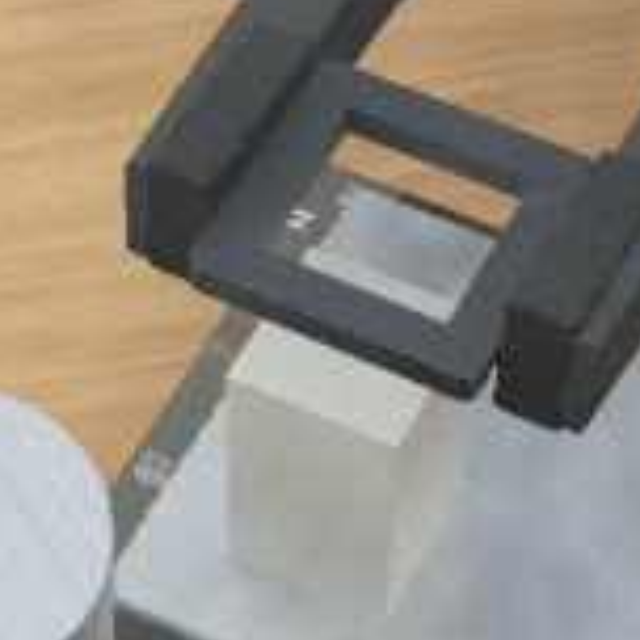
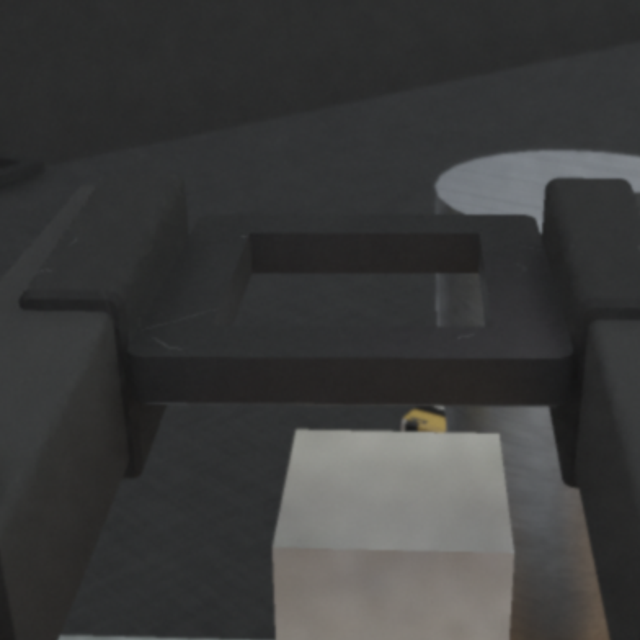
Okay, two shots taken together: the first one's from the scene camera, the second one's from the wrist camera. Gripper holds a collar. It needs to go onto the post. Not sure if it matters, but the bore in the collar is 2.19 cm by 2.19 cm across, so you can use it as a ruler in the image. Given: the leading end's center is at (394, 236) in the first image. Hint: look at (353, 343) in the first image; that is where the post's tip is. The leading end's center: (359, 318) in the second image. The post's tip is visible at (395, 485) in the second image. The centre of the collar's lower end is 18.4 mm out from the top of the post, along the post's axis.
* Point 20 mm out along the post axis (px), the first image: (358, 230)
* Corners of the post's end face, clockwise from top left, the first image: (311, 245), (478, 311), (397, 447), (225, 375)
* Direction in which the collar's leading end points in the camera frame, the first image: [0.03, 0.63, 0.78]
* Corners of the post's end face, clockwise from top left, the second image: (296, 429), (499, 433), (514, 552), (272, 547)
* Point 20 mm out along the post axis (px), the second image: (397, 292)
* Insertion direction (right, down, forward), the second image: [0.00, 0.92, 0.39]
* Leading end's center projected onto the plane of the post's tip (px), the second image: (360, 497)
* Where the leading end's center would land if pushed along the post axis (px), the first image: (388, 340)

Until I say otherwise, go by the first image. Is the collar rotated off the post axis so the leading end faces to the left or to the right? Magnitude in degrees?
Left, 1°

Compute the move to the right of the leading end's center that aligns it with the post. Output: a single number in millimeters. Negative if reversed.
-3.9

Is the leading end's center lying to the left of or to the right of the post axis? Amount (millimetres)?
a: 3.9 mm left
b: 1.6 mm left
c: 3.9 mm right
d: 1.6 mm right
c

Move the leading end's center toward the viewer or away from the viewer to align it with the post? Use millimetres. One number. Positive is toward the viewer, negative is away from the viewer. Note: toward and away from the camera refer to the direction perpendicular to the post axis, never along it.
0.7

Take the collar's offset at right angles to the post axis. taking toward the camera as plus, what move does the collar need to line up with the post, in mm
+0.7 mm

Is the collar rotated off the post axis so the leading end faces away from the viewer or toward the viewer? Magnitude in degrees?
0°

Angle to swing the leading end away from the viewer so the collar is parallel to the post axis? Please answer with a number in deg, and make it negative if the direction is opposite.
0
